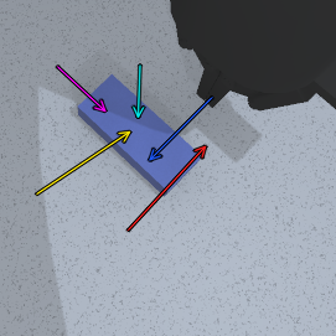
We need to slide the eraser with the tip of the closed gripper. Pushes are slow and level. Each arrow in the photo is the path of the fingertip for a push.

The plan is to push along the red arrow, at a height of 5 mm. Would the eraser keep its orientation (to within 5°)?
No.
